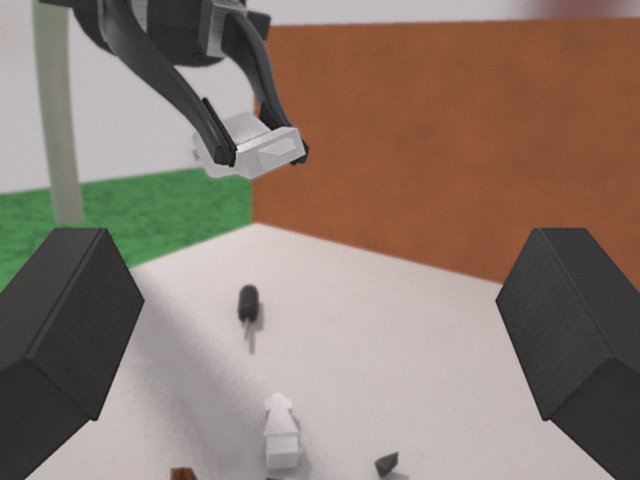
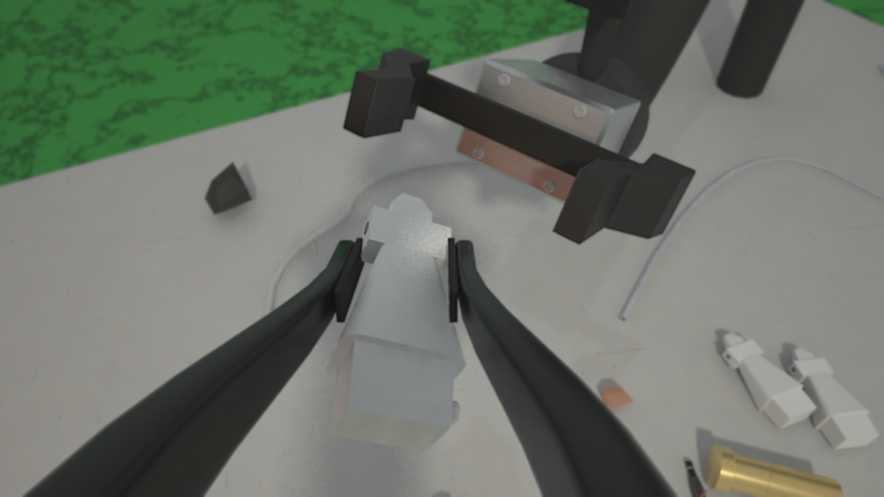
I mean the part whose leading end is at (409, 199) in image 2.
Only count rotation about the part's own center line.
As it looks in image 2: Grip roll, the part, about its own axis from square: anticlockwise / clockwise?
Clockwise

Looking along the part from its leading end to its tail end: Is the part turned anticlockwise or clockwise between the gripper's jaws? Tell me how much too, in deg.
Anticlockwise, 22 degrees

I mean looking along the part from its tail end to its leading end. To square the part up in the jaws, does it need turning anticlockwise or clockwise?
Anticlockwise

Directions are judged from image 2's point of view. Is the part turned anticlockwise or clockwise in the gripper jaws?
Clockwise
